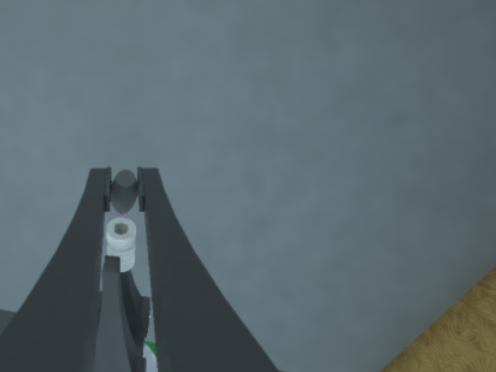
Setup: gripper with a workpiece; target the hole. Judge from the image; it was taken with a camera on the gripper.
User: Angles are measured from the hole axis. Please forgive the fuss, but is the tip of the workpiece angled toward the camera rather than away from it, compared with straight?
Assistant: No
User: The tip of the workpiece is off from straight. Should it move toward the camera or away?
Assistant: toward
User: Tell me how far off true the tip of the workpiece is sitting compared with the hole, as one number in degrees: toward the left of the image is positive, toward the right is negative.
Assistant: 2°
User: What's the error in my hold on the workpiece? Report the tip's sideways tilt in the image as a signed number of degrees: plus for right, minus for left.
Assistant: -2°
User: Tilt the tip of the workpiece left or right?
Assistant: Right
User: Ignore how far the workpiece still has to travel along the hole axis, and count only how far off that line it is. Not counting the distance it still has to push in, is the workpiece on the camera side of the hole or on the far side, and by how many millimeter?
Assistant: On the far side, 4.9 mm.
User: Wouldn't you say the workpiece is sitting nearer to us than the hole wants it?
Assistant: No
